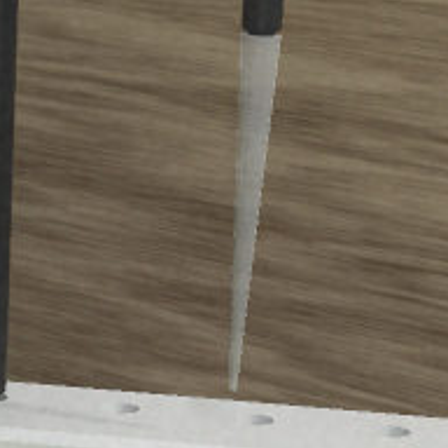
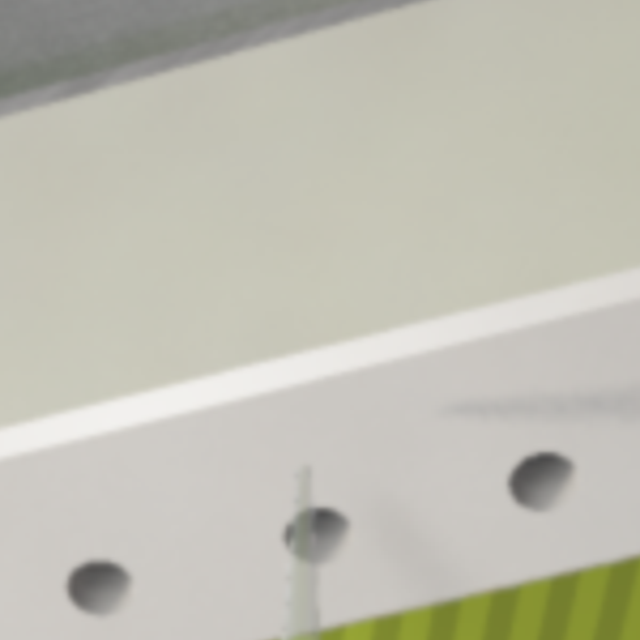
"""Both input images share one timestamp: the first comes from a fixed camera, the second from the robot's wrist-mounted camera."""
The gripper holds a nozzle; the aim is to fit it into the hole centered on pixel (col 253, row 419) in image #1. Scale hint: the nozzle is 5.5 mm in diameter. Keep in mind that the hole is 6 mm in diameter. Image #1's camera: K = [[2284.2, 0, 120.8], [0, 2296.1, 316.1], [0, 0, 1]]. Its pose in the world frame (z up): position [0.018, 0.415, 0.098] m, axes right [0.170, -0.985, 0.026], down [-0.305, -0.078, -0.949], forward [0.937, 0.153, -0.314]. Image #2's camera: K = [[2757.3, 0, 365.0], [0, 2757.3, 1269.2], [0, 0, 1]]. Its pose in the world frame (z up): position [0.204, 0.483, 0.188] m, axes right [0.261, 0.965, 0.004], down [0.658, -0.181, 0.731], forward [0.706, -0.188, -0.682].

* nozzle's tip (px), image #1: (232, 389)
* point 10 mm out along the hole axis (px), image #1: (257, 352)
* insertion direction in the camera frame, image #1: [-0.04, 0.97, 0.23]
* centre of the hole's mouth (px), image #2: (319, 536)
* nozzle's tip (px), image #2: (304, 469)
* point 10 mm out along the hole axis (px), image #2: (321, 610)
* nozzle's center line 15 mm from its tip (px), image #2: (302, 588)
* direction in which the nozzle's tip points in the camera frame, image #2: [0.00, -0.79, 0.61]
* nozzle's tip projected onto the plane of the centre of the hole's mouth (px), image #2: (302, 415)
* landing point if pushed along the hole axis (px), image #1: (229, 440)
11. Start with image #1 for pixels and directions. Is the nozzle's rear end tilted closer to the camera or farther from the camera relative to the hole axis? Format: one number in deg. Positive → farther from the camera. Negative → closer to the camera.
-0.2
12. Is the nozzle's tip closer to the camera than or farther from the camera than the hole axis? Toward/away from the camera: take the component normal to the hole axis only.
closer
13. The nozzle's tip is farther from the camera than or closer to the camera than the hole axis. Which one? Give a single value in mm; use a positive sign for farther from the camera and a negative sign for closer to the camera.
-12
